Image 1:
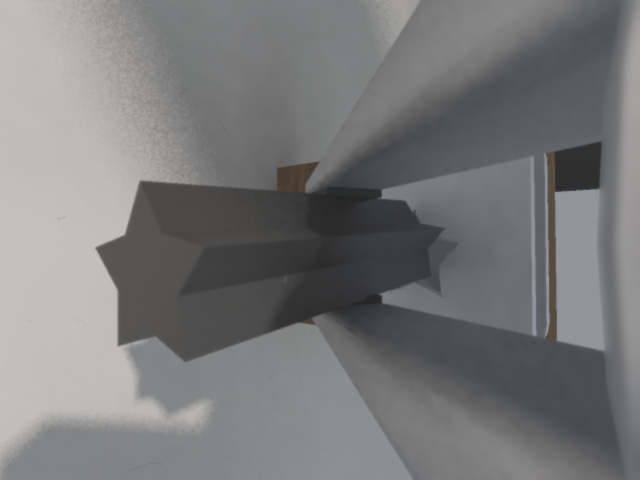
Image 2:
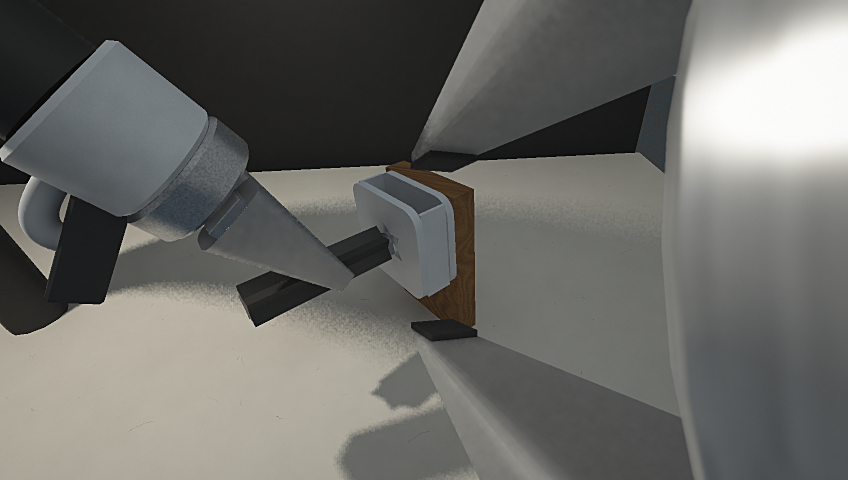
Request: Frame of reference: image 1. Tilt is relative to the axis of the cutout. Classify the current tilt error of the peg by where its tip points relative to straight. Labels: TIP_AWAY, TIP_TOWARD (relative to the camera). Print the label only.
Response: TIP_AWAY
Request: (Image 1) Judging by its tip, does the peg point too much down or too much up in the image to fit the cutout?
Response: up
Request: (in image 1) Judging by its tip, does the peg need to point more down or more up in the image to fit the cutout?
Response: down
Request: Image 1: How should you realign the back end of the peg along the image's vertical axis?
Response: Tilt it up
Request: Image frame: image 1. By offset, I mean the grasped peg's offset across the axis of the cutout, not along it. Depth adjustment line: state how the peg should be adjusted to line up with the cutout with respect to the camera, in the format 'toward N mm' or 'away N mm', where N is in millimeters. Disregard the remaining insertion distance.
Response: toward 1 mm
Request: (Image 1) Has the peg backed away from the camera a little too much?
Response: Yes
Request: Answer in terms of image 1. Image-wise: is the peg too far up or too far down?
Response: Too far up
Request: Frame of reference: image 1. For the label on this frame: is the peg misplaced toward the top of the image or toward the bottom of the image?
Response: Top
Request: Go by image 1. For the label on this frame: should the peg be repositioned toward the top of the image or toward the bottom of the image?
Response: Bottom
